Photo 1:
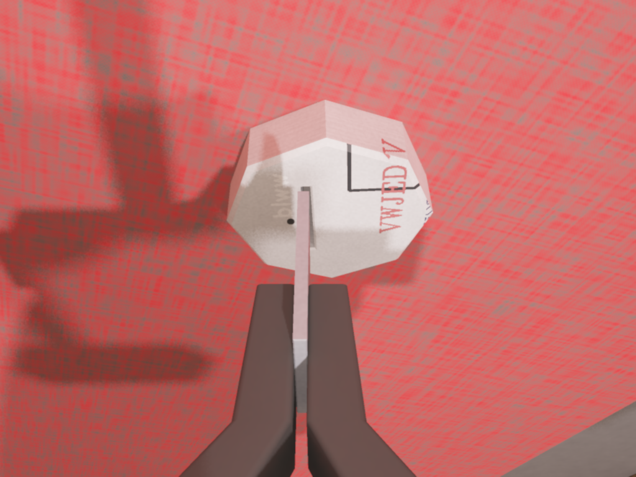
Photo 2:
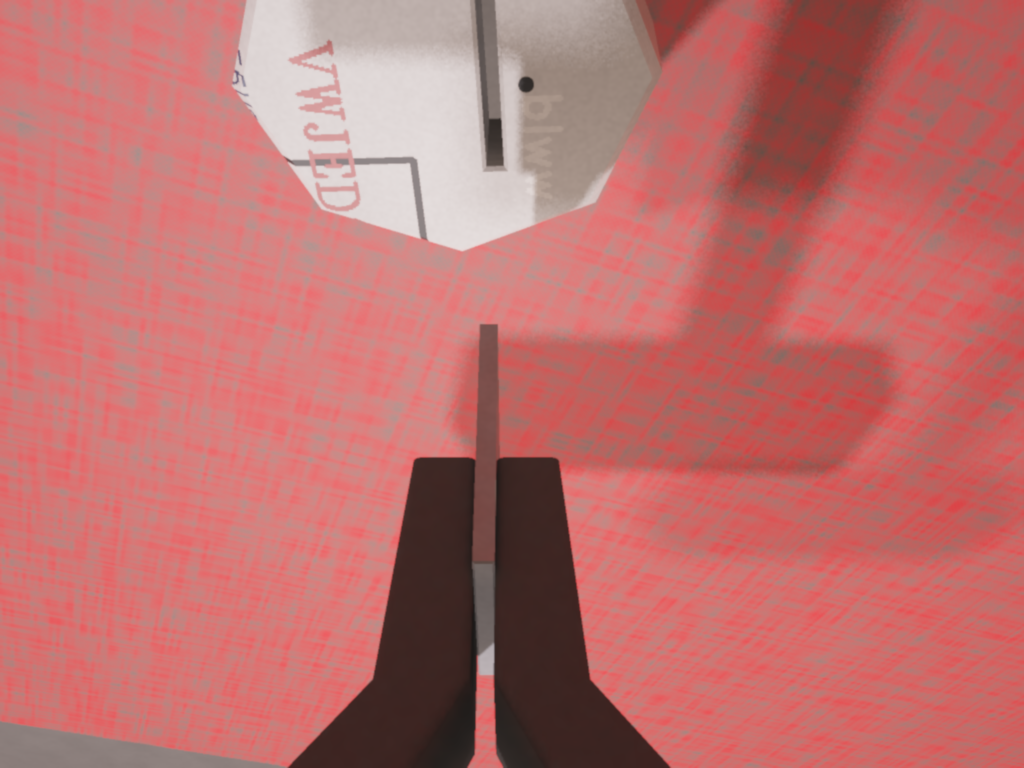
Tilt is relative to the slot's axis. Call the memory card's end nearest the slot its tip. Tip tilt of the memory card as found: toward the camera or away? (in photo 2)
As found, the tip is tilted 2.4° toward the camera.

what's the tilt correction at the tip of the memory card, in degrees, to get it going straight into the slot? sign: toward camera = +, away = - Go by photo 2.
-2.4°

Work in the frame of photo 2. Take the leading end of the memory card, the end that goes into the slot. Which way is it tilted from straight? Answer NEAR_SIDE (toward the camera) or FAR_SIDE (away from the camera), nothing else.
NEAR_SIDE

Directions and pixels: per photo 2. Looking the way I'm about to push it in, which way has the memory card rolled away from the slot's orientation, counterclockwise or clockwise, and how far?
Clockwise, 2.4°.

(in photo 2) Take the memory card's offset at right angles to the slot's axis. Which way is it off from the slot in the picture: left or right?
Right

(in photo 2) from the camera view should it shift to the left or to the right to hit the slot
to the left

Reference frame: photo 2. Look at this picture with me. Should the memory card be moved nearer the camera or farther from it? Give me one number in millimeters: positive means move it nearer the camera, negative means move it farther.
+26.8 mm
